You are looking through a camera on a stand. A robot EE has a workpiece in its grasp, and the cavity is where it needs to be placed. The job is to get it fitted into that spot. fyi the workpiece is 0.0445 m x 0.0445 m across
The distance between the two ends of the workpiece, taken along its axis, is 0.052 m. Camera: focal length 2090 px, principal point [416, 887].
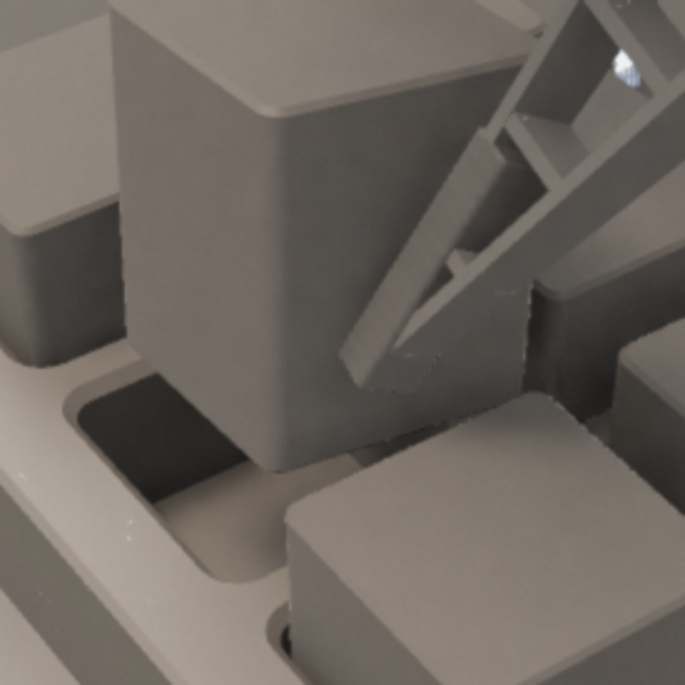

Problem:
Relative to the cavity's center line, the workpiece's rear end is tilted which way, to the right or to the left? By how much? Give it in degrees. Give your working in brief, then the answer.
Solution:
Lower end at [322, 370]
50 mm back along its center line: [327, 33]
If it were straight, that would be at [316, 67]
The difference has a component of 13.5 px to the right
At about 7.6 px/mm, that's 13.5 / 7.6 = 1.8 mm
Its rear end leans asin(1.8 / 50) = 2° that way, so its lower end points to the left
=> Right, 2°

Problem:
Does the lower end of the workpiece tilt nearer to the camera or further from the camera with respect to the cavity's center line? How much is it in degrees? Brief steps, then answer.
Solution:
If it were straight, the workpiece would be seen about 50° from end-on
It's seen about 61° from end-on
Its rear end leans 61 - 50 = 11° further from the camera, so its lower end points nearer to the camera
=> Nearer, 11°

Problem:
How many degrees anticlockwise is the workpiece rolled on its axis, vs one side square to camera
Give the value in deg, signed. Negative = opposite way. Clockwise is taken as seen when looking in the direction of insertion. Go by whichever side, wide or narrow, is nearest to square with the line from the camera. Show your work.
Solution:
Across its lower end, its midline runs from [196, 406] to [441, 336]
Square to the camera, that would run from [178, 366] to [465, 374]
So it's rolled about 32° anticlockwise
=> 32

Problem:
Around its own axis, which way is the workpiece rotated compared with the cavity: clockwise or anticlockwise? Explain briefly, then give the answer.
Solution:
Across its lower end, its midline runs from [196, 406] to [441, 336]
Matched to the cavity, that would run from [200, 409] to [437, 334]
So it's rolled about 3° clockwise
=> Clockwise

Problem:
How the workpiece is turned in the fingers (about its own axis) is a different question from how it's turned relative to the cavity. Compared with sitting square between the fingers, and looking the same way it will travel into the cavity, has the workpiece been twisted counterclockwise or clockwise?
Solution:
counterclockwise

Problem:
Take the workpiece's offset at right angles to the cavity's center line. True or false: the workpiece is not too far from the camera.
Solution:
True

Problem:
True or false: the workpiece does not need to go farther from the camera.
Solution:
False

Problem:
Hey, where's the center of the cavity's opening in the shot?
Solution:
[276, 428]

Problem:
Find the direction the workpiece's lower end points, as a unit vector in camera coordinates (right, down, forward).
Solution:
[-0.04, 0.73, 0.68]

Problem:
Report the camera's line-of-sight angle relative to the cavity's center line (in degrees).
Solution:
49°

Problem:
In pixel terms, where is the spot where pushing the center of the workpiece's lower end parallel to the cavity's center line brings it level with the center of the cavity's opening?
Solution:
[323, 433]
